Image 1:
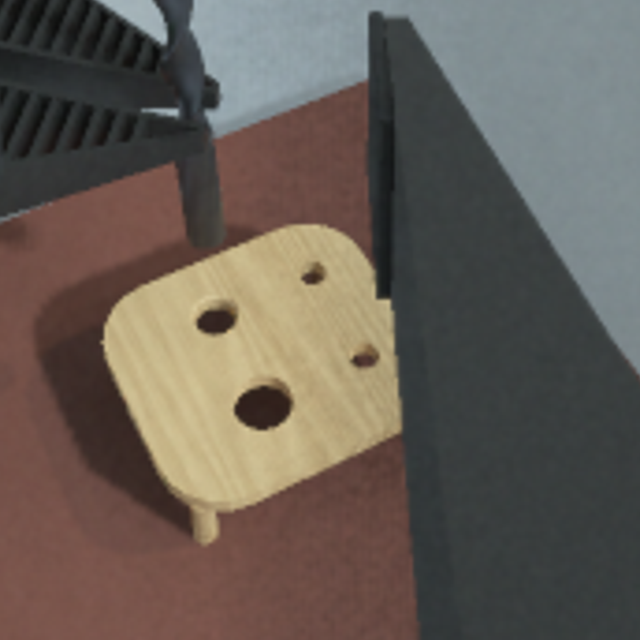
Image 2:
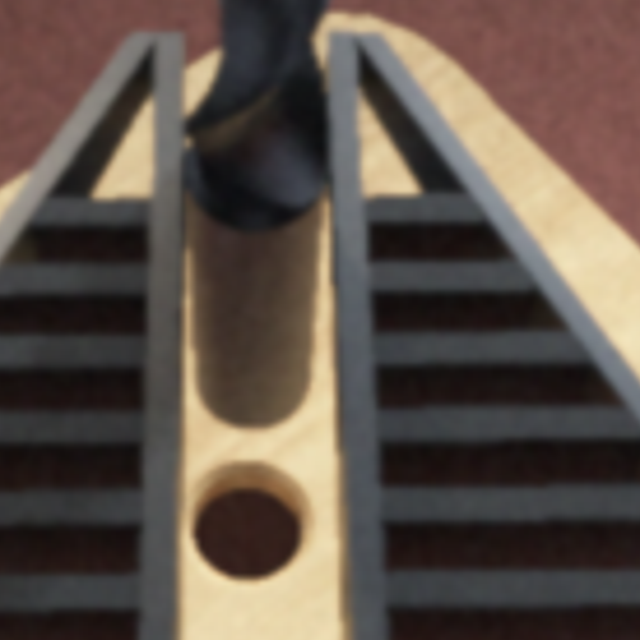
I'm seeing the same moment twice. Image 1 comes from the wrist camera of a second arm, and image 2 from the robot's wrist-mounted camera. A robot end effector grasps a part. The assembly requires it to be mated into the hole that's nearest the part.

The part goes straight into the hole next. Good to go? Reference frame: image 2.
Not yet. Swing the part's top 2° away from the camera, pivoting on its bottom. Then guide it straight in.
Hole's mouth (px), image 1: (214, 315)
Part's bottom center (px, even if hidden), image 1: (206, 236)
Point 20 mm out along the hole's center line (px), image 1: (209, 259)
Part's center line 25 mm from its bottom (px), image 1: (194, 153)
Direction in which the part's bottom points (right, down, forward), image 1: [0.04, 0.73, 0.68]
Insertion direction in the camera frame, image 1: [0.00, 0.72, 0.69]
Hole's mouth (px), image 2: (247, 523)
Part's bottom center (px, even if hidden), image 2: (252, 378)
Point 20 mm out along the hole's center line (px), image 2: (251, 419)
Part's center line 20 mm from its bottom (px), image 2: (254, 252)
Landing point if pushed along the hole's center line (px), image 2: (246, 526)
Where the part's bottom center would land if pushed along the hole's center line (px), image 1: (213, 314)
